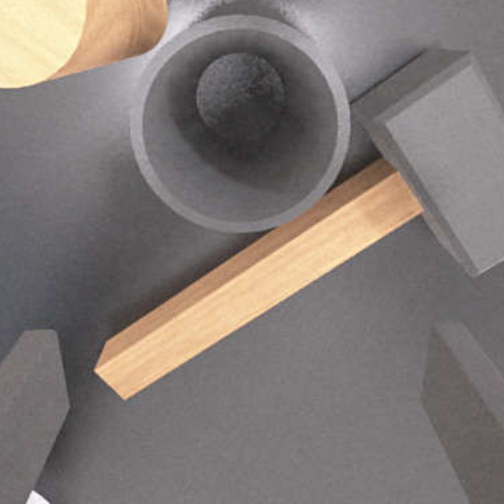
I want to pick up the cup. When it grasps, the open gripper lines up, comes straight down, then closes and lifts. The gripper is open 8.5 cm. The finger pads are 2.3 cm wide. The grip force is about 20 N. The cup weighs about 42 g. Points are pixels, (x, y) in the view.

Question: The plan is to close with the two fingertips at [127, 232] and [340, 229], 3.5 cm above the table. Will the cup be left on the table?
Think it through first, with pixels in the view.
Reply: Way in: clear.
Between the pads: nothing. They close 0.4 cm to the side of it.
Answer: Yes.
